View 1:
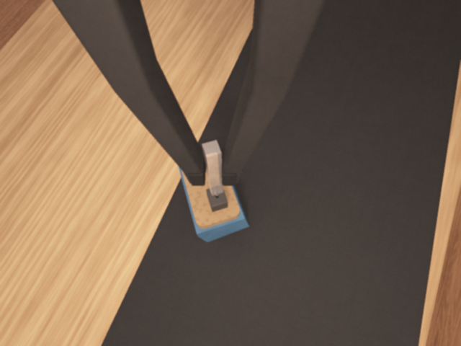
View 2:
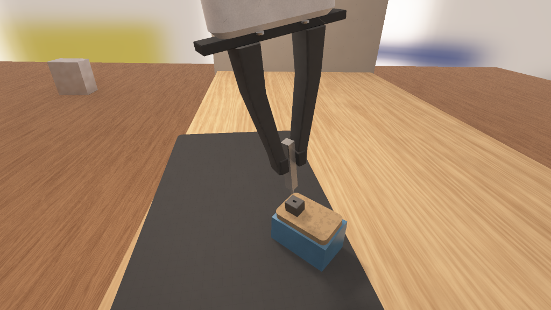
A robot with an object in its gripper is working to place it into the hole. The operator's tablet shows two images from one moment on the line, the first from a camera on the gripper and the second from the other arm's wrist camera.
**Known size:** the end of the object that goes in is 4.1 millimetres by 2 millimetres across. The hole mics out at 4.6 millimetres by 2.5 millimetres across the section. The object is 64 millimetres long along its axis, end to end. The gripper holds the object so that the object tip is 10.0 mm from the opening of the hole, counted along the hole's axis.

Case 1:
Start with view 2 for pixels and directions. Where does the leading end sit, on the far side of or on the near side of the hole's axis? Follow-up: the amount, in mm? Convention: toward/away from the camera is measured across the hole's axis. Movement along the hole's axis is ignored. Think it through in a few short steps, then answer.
View 2: leading end at (292, 193), hole at (294, 201)
View 1: leading end at (216, 193), hole at (216, 195)
Let g be the gap along the axis, d the offset away from view 2's camera, and s the offset to the right in view 2
s ≈ -1.6 mm
In view 2 it looks 8.3 mm out along the axis: 0.68 g + 0.74 d = 8.3
In view 1 it looks 1.4 mm out along the axis: 0.38 g - 0.73 d + 0.57 s = 1.4
Solving: g = 10.0 mm, d = 2.0 mm
Answer: Far side, 2.0 mm
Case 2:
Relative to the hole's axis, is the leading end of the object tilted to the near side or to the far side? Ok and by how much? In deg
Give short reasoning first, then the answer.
Leading end at (292, 193)
50 mm back along its center line: (288, 154)
If it were straight, that would be at (288, 153)
The difference has a component of 0.1 px to the near side
At about 0.68 px/mm, that's 0.1 / 0.68 = 0.1 mm
Its back end leans asin(0.1 / 50) = 0° that way
Answer: 0°
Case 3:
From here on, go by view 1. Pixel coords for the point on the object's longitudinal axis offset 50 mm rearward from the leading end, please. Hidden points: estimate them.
(212, 160)
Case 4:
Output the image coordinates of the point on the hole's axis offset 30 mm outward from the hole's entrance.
(214, 178)
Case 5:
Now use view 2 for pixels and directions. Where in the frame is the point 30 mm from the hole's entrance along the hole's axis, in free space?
(292, 179)
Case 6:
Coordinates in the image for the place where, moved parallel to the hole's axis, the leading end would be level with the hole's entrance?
(292, 200)
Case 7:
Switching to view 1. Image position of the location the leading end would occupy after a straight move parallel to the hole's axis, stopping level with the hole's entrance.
(217, 198)
